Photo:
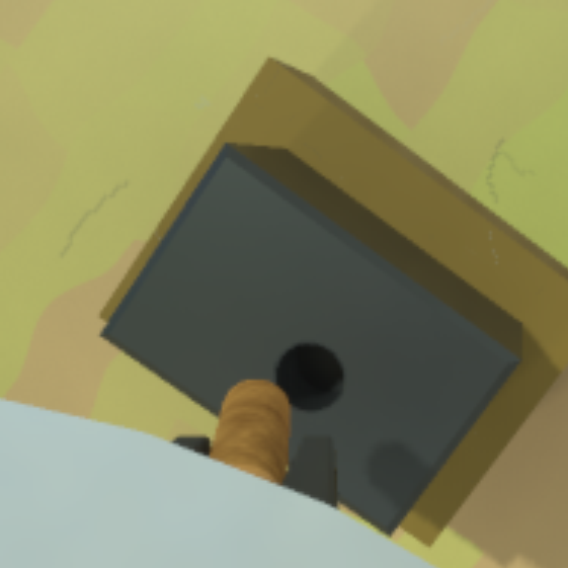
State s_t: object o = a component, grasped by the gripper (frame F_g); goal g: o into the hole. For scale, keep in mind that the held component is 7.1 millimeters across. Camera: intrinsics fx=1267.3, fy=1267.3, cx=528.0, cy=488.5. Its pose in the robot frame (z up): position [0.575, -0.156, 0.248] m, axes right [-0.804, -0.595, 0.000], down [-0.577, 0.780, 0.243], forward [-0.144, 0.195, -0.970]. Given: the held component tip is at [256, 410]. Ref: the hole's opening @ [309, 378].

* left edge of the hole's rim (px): [275, 378]
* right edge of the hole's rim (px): [343, 378]
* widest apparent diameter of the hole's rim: 69 px
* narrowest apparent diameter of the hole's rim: 66 px
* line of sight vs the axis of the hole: 13°
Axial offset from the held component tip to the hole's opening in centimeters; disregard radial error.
Hard to tell from nearly end-on: roughly 2.30 to 4.10 cm. A look from the side would settle it.
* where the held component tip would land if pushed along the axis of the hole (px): [308, 364]
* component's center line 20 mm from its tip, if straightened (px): [210, 450]
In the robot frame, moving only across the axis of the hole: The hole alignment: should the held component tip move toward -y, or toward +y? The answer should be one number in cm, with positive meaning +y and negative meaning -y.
0.15
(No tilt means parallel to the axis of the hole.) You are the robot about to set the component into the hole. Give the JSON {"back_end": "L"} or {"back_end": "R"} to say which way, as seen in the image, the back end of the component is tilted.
{"back_end": "R"}
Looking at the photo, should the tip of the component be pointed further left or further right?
It should be pointed further right.
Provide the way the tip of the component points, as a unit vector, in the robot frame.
[0.17, 0.04, -0.98]
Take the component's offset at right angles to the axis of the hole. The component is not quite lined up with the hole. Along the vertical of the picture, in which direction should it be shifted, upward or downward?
Downward
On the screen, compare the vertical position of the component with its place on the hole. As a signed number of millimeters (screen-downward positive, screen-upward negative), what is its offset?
-1.8 mm
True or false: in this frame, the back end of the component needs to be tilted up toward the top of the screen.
True
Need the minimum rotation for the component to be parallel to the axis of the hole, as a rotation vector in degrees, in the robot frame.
[-3, 10, 0]
